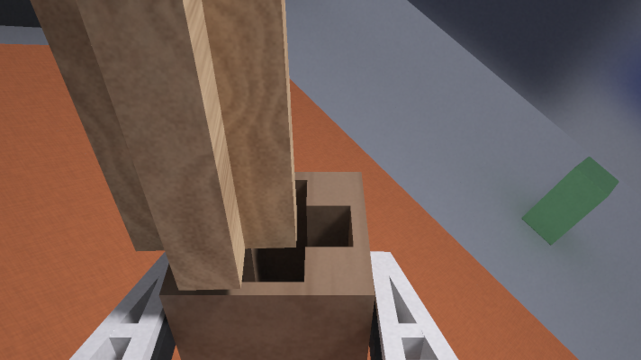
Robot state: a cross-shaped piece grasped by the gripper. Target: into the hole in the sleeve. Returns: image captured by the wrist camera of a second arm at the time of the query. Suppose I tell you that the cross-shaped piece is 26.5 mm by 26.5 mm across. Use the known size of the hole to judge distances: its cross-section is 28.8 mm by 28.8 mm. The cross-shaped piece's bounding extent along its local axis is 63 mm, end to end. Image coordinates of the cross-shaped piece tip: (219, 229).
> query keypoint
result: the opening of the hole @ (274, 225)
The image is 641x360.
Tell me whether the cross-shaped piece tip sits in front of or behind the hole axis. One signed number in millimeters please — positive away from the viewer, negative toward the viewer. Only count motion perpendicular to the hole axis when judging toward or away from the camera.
-3
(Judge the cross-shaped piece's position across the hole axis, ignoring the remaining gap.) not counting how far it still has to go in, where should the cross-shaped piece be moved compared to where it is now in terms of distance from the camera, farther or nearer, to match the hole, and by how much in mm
farther, 3 mm
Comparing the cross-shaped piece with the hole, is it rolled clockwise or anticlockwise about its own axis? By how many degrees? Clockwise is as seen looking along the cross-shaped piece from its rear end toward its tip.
1° anticlockwise
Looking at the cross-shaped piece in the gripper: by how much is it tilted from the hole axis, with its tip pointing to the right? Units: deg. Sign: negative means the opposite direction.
+1
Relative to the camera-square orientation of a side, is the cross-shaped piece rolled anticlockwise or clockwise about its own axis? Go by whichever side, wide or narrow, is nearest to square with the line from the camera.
clockwise
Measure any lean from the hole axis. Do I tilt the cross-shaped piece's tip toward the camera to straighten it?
Yes.
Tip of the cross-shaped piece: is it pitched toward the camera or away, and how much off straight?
Away, 4°
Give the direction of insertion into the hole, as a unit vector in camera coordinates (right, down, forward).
[0.00, 0.72, 0.70]
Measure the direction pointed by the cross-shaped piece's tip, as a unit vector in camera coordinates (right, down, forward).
[0.01, 0.67, 0.74]
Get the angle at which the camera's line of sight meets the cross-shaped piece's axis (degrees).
47
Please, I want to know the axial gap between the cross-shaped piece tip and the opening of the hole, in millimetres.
4
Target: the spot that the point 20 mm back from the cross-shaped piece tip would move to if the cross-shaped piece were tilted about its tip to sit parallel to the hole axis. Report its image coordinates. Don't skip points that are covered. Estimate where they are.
(199, 123)
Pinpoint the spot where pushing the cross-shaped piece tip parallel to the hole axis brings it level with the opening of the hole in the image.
(222, 244)
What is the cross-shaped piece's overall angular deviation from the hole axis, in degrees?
4
